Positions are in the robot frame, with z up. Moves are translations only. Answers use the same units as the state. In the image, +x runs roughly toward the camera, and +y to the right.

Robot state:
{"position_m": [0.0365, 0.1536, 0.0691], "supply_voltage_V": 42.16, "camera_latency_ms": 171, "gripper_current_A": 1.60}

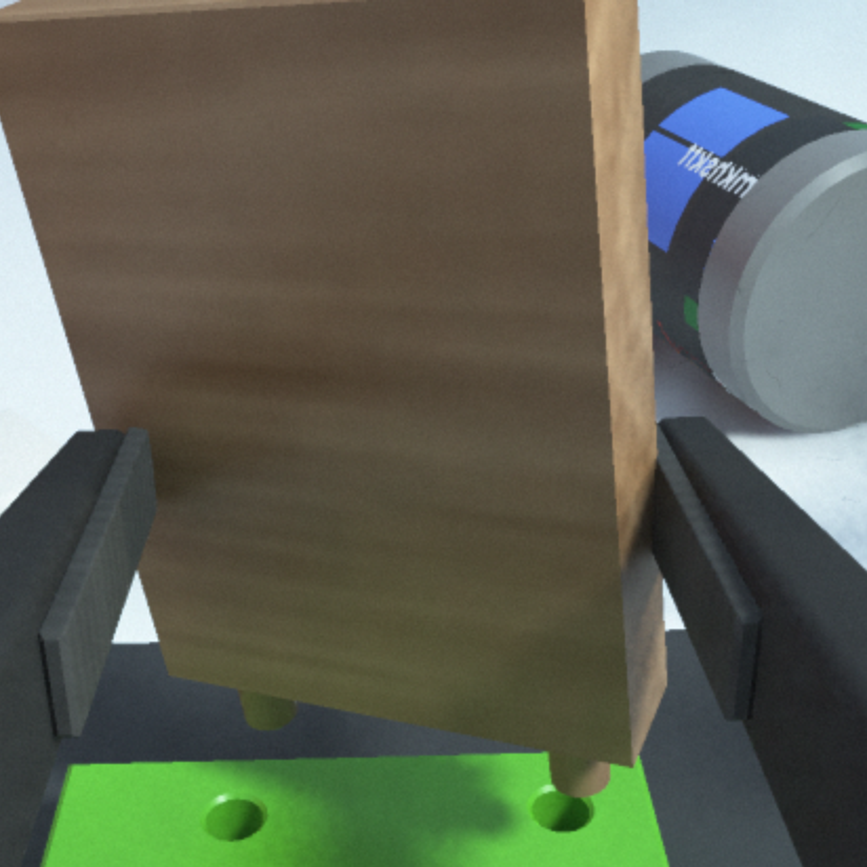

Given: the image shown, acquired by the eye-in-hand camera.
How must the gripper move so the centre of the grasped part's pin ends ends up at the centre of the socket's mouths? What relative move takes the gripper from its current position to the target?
[0.0000, -0.0023, -0.0093]
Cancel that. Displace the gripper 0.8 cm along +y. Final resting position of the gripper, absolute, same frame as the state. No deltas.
[0.0365, 0.1616, 0.0691]
